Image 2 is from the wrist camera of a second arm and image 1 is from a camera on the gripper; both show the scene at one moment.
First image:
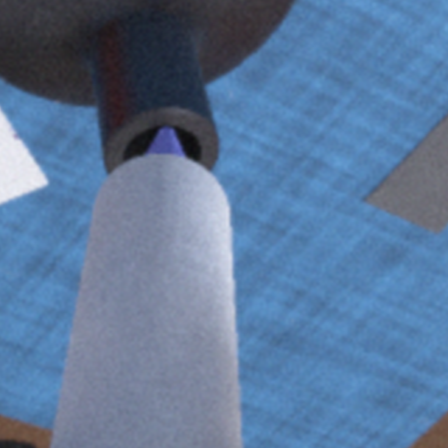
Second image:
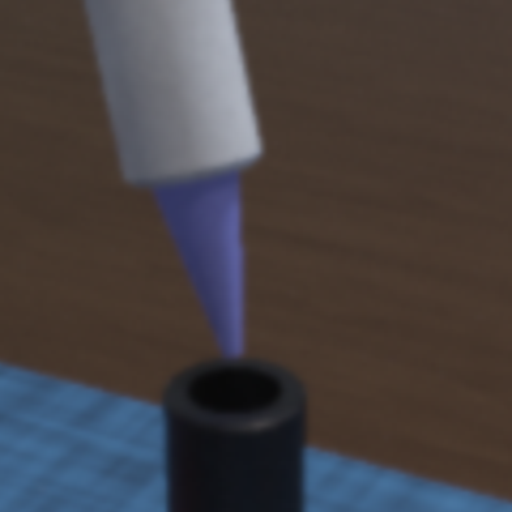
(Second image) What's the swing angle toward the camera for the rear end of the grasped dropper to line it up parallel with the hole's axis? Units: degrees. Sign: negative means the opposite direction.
18
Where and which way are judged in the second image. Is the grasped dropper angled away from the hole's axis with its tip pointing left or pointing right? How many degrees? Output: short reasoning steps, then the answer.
Tip at (233,355)
30 mm back along its center line: (169,59)
If it were straight, that would be at (228,74)
The difference has a component of 59.8 px left
At about 10.49 px/mm, that's 59.8 / 10.49 = 5.7 mm
Its rear end leans asin(5.7 / 30) = 11° that way, so its tip points right
Answer: Right, 11 deg
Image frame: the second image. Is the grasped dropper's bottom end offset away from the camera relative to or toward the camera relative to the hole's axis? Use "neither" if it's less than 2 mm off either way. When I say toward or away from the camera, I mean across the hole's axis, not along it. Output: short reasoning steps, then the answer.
The second image: tip at (233,355), hole at (234,390)
The first image: tip at (166,134), hole at (162,155)
Let g be the gap along the axis, d the offset away from the second image's camera, and s the offset to the right in the second image
s ≈ -0.1 mm
In the second image it looks 3.5 mm out along the axis: 0.87 g + 0.5 d = 3.5
In the first image it looks -2.2 mm out along the axis: 0.7 g - 0.69 d + 0.16 s = -2.2
Solving: g = 1.4 mm, d = 4.6 mm
Answer: Away
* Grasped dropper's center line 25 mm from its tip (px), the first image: (159,245)
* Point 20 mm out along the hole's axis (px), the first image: (189,291)
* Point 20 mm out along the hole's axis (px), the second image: (231,205)
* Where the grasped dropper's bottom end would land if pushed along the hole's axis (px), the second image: (233,367)
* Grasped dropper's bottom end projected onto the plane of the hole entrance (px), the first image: (164,126)
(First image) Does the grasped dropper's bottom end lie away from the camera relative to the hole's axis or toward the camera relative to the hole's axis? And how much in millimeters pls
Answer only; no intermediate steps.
Toward, 4.5 mm
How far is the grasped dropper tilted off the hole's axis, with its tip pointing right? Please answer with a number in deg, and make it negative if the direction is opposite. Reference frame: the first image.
6
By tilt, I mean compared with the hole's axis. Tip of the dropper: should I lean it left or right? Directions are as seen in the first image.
Left.
